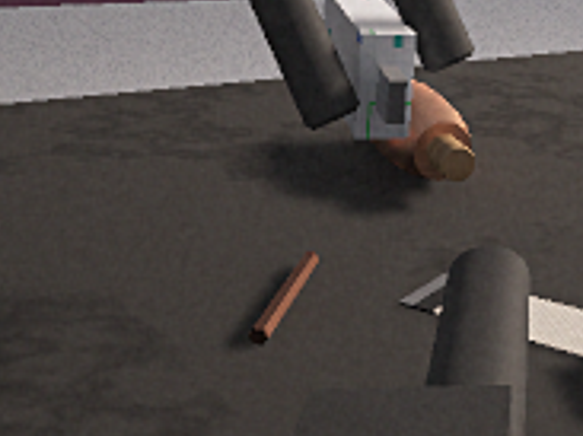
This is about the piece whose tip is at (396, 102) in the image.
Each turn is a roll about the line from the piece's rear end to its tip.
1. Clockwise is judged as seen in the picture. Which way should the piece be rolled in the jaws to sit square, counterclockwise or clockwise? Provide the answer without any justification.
Counterclockwise
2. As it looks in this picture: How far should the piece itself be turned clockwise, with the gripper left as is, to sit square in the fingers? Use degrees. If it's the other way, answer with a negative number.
-21
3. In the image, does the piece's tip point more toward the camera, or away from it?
Toward
